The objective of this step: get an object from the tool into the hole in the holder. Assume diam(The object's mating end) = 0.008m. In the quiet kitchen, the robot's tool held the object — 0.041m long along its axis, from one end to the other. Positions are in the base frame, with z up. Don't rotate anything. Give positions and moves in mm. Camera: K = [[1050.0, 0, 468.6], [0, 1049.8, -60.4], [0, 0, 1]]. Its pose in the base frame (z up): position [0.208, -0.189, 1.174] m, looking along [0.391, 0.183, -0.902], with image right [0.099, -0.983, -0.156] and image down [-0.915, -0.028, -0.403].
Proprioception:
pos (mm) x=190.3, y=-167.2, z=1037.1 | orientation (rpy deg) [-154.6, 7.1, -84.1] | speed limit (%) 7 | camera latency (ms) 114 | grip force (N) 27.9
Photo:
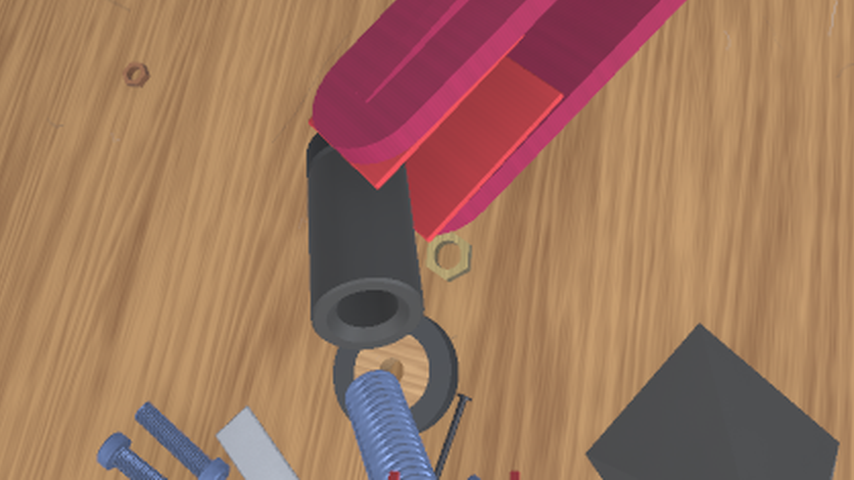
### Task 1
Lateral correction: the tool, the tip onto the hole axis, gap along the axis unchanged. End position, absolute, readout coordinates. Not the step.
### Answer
x=193.3, y=-168.0, z=1041.7

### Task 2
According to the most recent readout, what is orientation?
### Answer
[-154.6, 7.1, -84.1]
